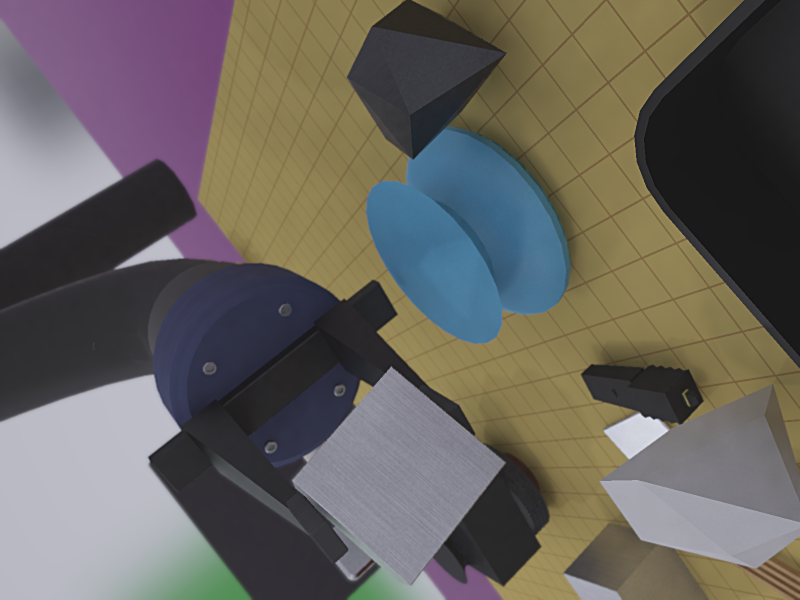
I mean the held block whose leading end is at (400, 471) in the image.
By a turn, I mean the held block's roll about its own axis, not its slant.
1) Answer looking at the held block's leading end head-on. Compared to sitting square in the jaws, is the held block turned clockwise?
no
